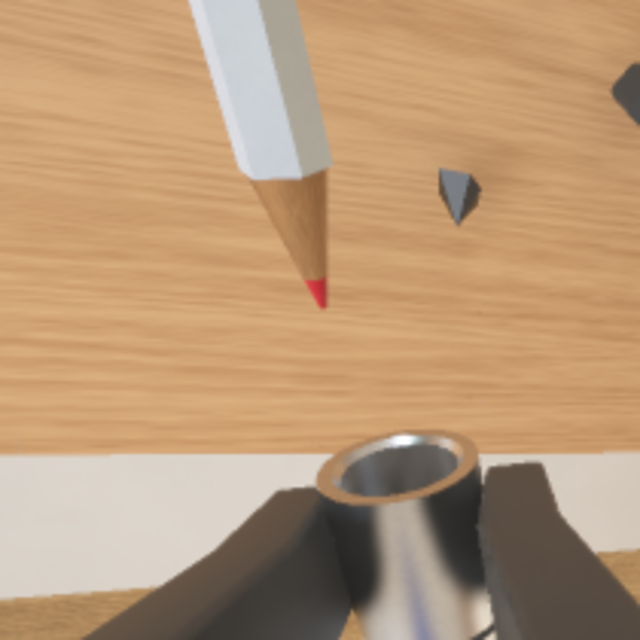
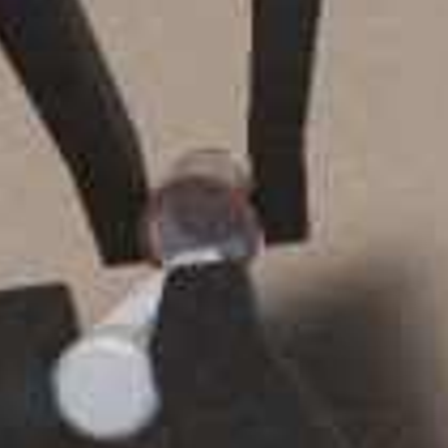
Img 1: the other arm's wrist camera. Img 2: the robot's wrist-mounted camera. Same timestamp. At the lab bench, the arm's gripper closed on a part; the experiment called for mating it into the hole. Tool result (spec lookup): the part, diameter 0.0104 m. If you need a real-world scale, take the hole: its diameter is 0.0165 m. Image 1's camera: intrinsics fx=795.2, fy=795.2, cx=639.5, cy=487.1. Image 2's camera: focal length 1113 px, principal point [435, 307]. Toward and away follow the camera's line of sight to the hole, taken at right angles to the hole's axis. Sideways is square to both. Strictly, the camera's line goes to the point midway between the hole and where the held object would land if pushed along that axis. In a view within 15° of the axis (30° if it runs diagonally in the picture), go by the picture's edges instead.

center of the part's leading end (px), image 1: [323, 307]
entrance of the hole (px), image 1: [398, 463]
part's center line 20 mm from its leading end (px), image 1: [280, 142]
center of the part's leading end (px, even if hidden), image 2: [215, 263]
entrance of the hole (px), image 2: [199, 233]
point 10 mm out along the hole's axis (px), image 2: [194, 246]
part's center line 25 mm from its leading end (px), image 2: [194, 287]
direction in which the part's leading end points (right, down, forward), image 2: [-0.07, -0.18, 0.98]
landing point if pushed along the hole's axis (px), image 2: [224, 230]
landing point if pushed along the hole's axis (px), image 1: [364, 466]

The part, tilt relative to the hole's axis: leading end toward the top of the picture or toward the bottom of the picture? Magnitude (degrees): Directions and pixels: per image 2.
down, 7.1°

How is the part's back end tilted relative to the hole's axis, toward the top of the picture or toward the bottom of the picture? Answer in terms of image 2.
up

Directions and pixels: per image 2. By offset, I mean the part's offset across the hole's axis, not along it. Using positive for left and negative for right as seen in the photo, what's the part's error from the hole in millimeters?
-4.8 mm

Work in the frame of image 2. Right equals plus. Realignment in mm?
-4.8 mm

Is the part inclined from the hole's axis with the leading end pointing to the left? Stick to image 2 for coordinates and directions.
no

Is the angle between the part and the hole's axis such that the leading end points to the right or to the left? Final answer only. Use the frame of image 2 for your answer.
right

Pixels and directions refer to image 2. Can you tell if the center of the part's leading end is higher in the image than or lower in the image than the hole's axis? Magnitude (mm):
higher, 0.3 mm
